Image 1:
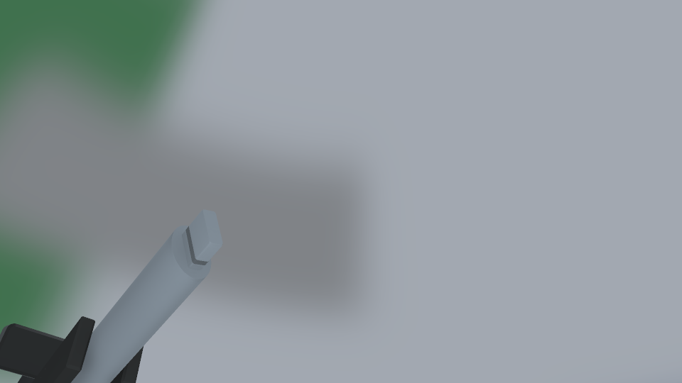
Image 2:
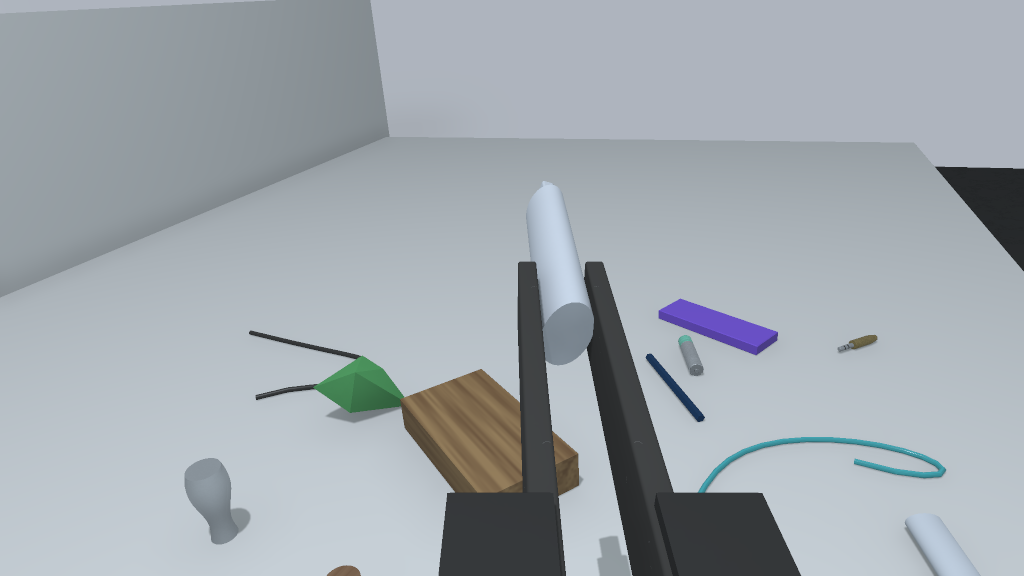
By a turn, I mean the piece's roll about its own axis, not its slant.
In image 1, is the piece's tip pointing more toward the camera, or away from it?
toward
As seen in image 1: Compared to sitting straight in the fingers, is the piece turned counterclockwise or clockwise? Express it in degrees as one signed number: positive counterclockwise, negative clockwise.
17.6
